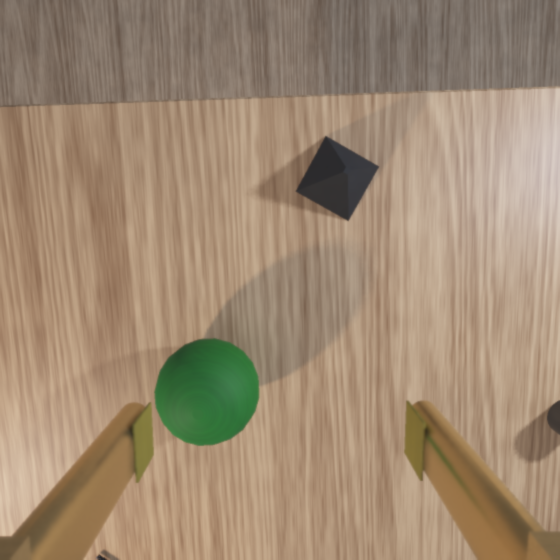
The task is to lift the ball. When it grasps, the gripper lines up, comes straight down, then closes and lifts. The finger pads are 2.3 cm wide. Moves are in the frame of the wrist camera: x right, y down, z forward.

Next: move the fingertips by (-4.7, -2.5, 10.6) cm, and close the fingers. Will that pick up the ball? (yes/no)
no
